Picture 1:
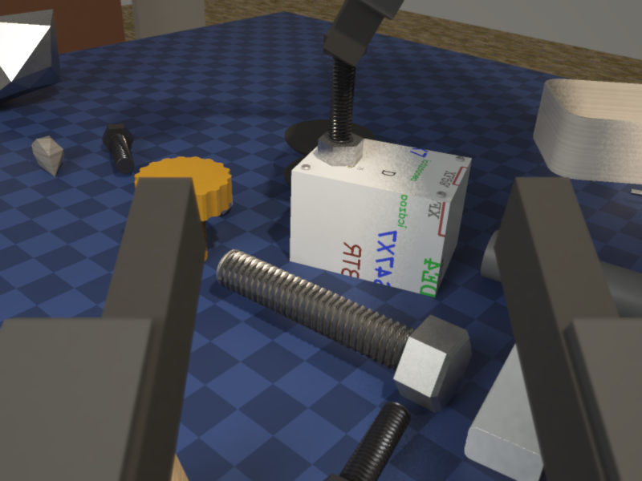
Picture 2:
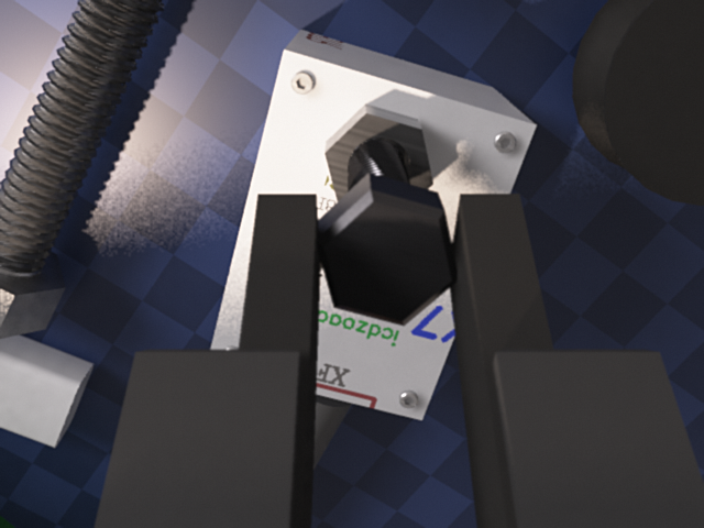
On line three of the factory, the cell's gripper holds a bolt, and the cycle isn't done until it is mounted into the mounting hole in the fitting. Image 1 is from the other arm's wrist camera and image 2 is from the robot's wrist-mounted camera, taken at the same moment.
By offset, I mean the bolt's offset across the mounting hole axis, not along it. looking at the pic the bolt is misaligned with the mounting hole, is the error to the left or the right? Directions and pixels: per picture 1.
to the left
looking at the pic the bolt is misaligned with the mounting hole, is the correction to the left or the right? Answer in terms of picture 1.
to the right
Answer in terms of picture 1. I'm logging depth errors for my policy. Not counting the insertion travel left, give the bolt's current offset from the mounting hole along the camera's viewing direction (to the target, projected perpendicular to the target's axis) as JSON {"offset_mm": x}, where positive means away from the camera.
{"offset_mm": -0.6}
